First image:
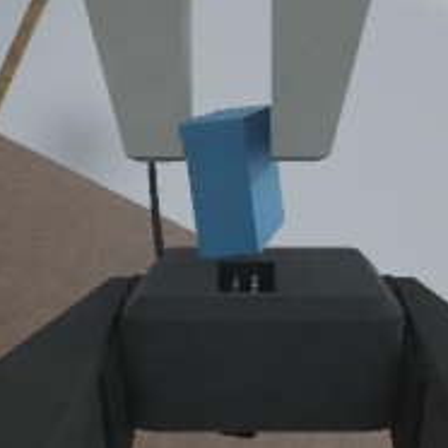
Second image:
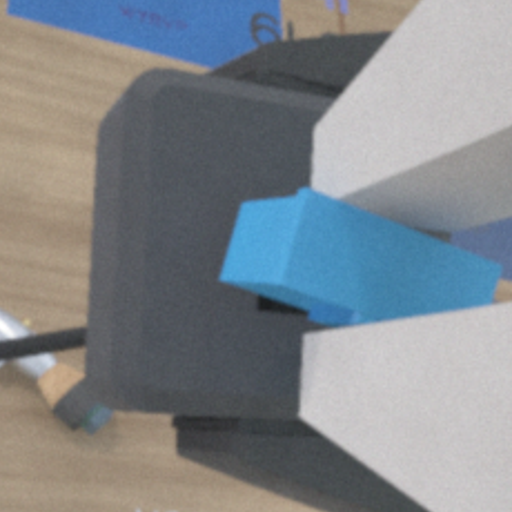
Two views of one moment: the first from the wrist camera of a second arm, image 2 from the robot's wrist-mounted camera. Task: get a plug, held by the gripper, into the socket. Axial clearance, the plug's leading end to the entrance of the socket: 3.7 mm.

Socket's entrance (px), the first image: (244, 275)
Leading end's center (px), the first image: (245, 240)
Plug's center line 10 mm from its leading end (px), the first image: (236, 166)
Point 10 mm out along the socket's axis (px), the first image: (244, 198)
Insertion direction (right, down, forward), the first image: [0.00, 0.97, 0.23]
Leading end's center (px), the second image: (314, 271)
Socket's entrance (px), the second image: (344, 281)
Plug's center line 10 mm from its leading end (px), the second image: (359, 273)
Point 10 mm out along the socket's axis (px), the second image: (386, 270)
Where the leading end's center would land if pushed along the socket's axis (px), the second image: (300, 275)
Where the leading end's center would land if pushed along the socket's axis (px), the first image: (245, 268)

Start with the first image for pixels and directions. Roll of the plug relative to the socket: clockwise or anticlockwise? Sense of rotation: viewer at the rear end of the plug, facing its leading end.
Clockwise

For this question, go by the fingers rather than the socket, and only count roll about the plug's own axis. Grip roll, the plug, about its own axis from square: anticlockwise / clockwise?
Clockwise

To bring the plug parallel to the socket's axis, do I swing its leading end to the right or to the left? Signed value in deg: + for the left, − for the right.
7

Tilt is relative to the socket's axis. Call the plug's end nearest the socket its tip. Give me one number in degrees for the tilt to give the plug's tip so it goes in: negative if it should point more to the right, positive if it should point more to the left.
+7°

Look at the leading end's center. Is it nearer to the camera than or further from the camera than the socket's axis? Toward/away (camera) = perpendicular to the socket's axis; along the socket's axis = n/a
Further

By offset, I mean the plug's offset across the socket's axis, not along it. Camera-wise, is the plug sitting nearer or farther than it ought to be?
farther

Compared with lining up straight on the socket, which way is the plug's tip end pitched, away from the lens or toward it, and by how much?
Away from the lens, 3°

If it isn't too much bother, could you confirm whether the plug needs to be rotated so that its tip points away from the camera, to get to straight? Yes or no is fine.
No
